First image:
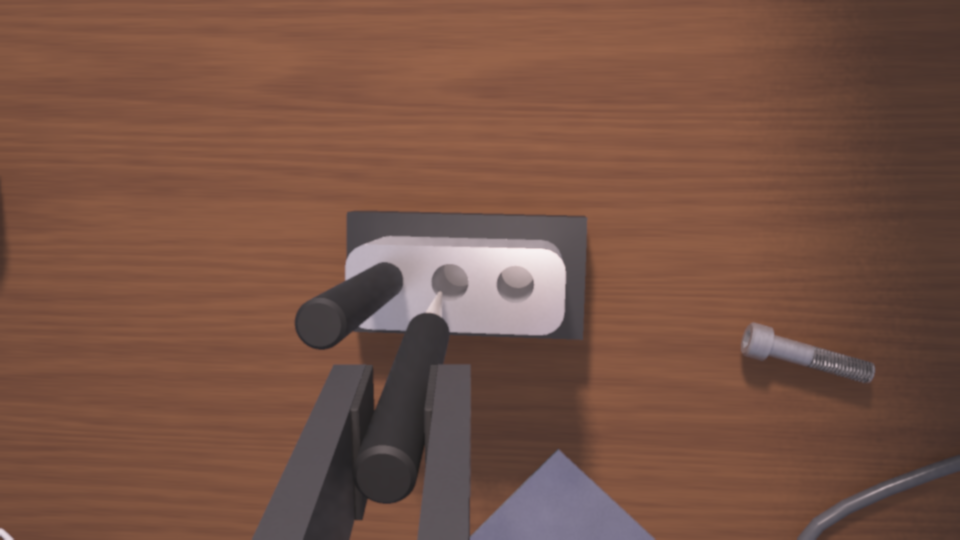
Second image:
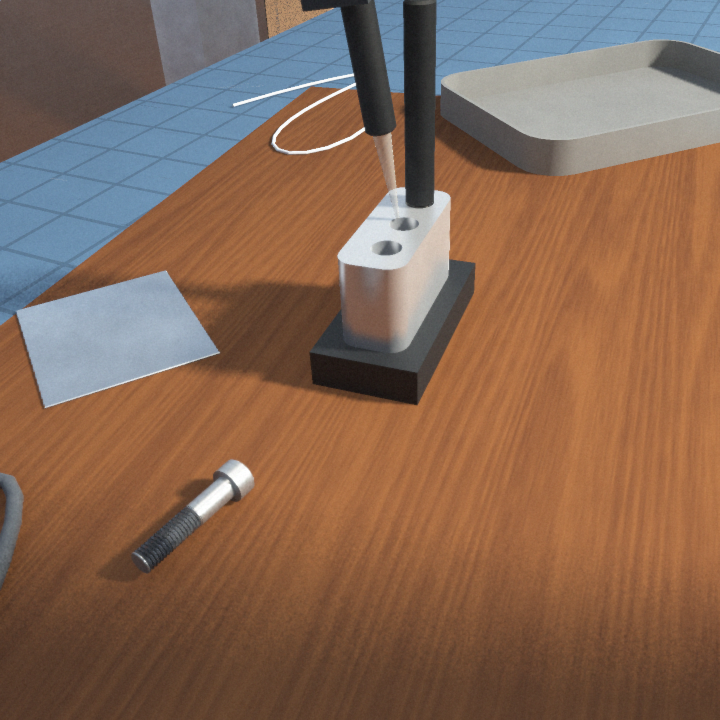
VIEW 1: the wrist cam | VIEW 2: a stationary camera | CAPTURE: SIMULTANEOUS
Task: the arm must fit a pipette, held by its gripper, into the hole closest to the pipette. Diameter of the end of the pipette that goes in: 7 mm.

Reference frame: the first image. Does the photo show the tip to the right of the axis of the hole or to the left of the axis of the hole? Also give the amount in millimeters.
Left, 3 mm
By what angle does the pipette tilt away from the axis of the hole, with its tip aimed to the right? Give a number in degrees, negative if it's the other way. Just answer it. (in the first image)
-1.6
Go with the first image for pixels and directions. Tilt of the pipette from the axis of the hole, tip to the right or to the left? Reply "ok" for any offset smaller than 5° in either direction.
ok
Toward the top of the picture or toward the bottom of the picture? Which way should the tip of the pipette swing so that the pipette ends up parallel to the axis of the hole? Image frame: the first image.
Down
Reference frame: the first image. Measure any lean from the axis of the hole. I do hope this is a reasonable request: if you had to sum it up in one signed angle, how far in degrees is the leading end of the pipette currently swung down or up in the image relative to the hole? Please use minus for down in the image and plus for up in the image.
+8.8°
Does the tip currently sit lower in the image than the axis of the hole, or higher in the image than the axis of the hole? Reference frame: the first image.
Lower
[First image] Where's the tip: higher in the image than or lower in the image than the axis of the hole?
Lower
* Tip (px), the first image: (440, 293)
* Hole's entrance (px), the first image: (449, 282)
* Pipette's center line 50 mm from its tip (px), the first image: (422, 352)
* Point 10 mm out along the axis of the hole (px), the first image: (446, 286)
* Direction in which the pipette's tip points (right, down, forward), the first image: [0.05, -0.26, 0.96]
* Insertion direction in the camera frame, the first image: [0.08, -0.11, 0.99]
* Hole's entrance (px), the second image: (403, 223)
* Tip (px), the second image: (397, 218)
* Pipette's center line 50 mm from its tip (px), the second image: (373, 88)
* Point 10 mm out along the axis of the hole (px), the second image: (403, 199)
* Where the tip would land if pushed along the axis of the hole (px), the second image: (397, 219)
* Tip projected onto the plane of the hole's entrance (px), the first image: (440, 293)
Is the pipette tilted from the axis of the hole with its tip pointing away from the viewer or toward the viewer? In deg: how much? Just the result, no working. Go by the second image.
Toward, 1.2°
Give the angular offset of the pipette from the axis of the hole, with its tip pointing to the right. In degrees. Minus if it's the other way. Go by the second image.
8.9
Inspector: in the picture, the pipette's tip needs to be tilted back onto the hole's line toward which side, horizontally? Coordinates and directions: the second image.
Left
